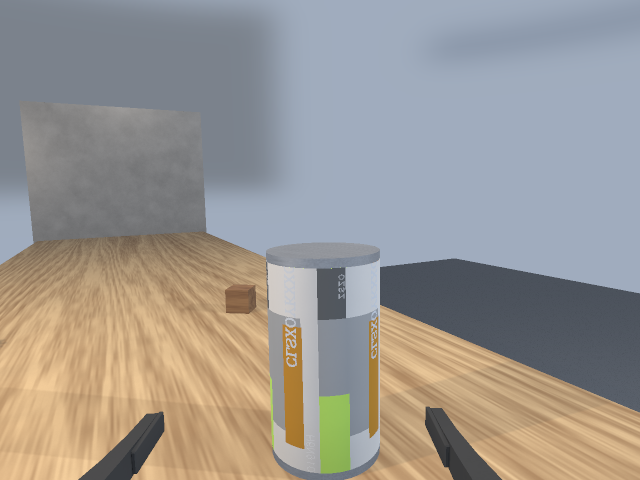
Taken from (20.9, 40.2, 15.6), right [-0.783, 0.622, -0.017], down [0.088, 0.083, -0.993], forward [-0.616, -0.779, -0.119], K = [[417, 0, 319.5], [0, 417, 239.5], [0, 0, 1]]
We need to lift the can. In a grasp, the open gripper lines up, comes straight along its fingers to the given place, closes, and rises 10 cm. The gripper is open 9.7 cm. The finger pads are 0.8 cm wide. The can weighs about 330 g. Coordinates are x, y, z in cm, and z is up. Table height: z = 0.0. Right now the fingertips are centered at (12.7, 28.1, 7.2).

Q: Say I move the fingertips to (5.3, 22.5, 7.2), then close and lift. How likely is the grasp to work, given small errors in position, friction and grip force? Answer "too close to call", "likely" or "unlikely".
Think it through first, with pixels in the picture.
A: Open fingertips: (260, 336) and (426, 333)
Their height above the table: 7.2 cm
Way in: clear.
The fingers overlap it by 2.7 cm from their tips.
Width at the pads: 6.3 cm
Once gripped, the pads press on it about 10° from head-on.
Weight: about 330 g
Center of mass: (324, 350)
The pads can hold that.
Answer: likely

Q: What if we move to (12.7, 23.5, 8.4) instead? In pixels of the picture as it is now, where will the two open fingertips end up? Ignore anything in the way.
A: (129, 354) and (342, 350)

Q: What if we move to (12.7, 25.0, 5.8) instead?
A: (142, 422) and (366, 417)

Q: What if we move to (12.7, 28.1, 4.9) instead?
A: (168, 477) and (424, 472)

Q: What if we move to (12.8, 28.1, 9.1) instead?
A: (156, 373) and (422, 368)
